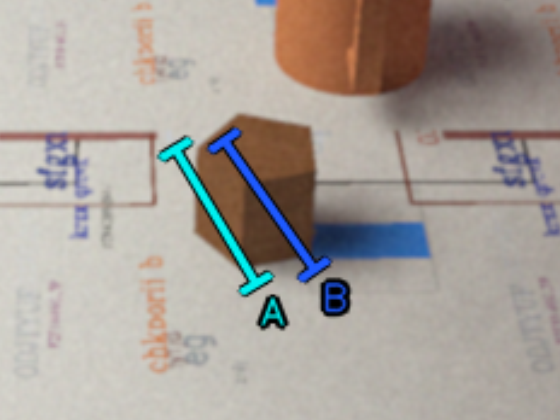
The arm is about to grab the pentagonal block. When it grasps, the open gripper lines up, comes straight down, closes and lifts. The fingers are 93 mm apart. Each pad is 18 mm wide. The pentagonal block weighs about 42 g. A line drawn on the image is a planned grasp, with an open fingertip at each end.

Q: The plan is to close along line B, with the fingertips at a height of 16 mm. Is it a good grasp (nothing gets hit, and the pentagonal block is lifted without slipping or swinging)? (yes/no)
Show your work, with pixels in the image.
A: Open fingertips: [224, 140] and [314, 269]
Way in: clear.
The fingers overlap it by 27 mm from their tips.
Width at the pads: 48 mm
Once gripped, the pads press on it head-on.
Weight: about 42 g
Center of mass: [259, 190], 4 mm horizontally from the middle of where it's gripped
The pads can hold that.
Answer: yes
